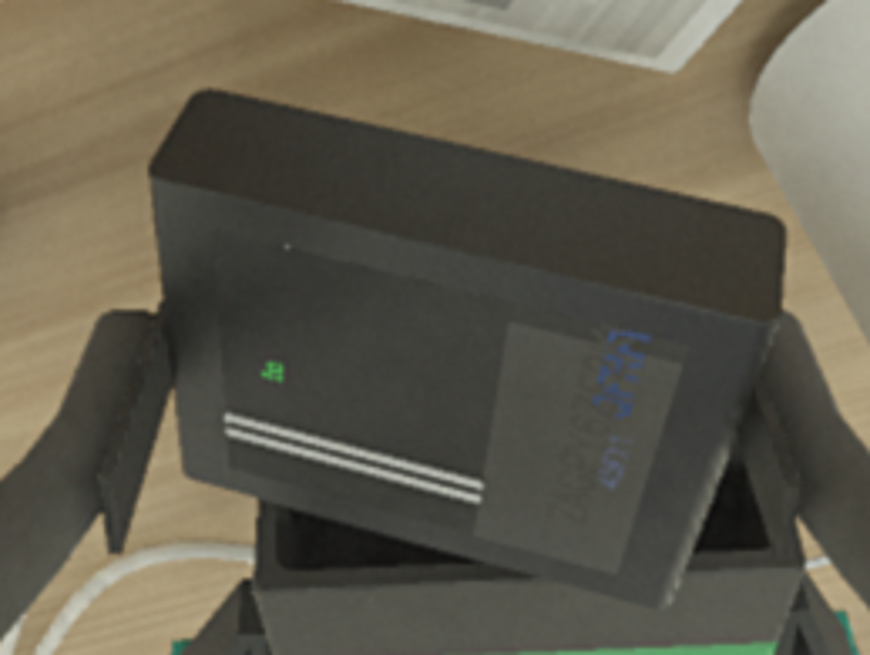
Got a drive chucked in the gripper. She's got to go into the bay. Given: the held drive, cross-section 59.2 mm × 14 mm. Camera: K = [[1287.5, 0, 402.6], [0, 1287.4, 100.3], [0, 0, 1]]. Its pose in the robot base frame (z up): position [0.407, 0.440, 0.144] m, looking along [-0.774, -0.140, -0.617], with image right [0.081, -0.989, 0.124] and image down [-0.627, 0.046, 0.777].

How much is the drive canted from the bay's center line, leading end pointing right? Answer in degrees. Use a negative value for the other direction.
-6
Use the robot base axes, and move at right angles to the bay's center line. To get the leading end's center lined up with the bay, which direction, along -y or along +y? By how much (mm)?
-y, 11.1 mm
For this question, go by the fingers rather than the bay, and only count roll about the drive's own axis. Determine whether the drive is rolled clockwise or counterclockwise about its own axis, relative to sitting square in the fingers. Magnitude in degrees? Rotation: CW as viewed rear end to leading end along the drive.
clockwise, 14°
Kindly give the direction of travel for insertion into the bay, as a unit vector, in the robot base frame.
[-0.99, -0.11, 0.12]
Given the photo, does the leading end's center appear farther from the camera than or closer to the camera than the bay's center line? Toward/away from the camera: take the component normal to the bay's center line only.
closer
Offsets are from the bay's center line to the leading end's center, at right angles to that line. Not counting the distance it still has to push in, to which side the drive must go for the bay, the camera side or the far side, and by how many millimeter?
To the far side, 1.5 mm.
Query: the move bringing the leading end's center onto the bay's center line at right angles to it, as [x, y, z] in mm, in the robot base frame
[1.3, -11.1, 0.2]
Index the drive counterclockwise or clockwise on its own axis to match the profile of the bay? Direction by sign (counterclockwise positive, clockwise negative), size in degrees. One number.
17
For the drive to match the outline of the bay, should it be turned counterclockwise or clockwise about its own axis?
counterclockwise
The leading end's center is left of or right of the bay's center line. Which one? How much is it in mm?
left, 11.1 mm
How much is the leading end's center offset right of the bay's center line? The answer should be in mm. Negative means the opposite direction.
-11.1
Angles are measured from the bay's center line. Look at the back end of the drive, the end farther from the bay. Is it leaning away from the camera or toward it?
Away
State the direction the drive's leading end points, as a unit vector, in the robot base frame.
[-0.99, -0.01, 0.17]
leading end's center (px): [430, 491]
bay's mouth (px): [522, 502]
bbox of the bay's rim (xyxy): [273, 435, 783, 572]
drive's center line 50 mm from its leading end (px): [464, 199]
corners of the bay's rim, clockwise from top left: [279, 457], [755, 435], [783, 549], [273, 572]
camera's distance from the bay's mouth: 16.6 cm
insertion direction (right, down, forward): [0.05, 0.71, 0.70]
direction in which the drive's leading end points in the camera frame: [-0.05, 0.75, 0.66]
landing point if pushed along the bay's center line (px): [431, 513]
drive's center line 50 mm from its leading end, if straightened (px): [412, 223]
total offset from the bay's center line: 11.2 mm
